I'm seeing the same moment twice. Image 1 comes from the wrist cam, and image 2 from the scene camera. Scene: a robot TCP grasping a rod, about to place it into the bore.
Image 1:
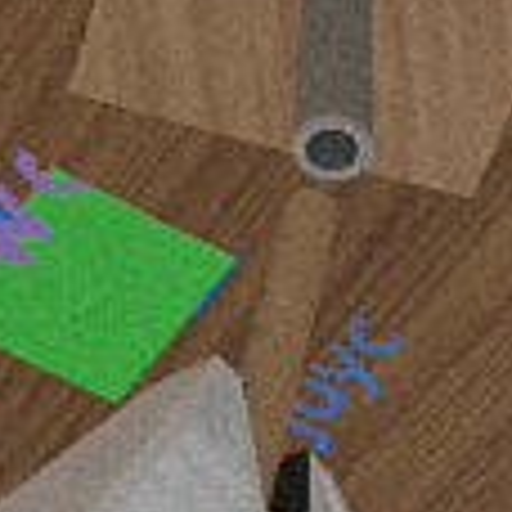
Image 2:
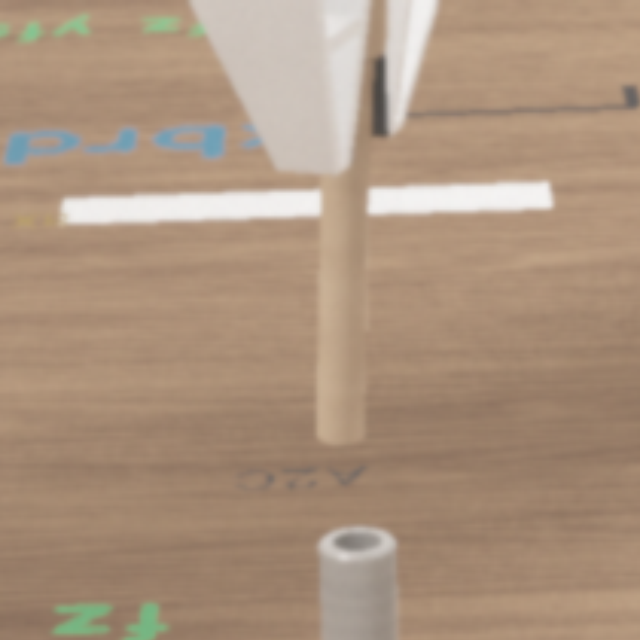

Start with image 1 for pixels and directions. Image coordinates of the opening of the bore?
(332, 150)

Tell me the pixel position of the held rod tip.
(310, 209)

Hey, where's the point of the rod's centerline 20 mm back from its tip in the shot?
(277, 345)

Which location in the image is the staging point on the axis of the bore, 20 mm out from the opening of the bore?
(328, 276)

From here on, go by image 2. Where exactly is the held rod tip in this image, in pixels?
(340, 433)

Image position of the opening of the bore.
(357, 541)

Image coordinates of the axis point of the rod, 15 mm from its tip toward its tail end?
(342, 302)

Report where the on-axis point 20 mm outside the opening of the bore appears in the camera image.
(352, 364)

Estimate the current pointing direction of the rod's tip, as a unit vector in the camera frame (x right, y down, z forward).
[0.00, 0.82, 0.57]

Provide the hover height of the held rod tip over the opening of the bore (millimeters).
14

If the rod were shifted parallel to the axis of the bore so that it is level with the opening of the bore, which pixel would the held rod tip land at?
(343, 553)

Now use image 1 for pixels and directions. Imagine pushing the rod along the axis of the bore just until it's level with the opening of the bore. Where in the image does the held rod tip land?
(314, 127)

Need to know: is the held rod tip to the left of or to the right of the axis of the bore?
left

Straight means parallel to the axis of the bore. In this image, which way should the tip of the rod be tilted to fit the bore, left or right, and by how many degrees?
Left, 7 degrees

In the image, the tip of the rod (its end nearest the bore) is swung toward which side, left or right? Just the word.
right

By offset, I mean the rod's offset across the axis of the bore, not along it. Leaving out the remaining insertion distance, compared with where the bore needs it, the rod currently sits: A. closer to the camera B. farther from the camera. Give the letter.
A

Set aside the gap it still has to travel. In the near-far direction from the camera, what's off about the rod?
It's too near the camera.

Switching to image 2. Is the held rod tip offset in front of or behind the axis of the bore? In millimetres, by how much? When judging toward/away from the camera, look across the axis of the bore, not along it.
3 mm in front

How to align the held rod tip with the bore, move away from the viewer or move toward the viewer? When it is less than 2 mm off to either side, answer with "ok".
away

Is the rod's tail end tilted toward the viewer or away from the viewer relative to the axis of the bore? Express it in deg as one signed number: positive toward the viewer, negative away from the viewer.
6

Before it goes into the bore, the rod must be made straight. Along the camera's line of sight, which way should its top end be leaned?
Away from the camera
